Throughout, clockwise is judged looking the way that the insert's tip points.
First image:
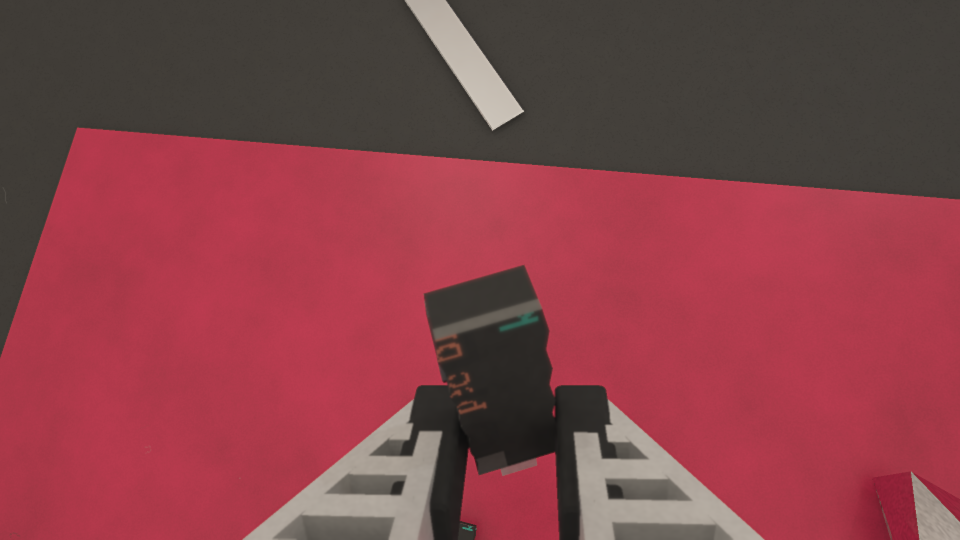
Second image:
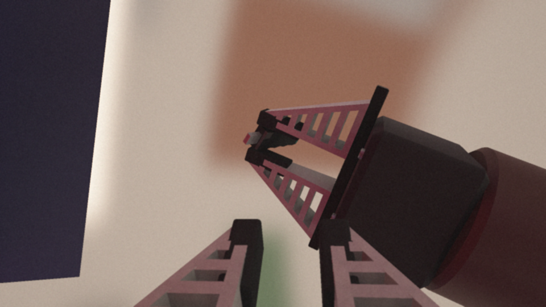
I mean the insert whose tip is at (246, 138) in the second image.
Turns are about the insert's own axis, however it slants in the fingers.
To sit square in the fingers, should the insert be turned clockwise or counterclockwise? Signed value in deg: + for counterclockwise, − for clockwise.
-17

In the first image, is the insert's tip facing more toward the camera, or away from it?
away
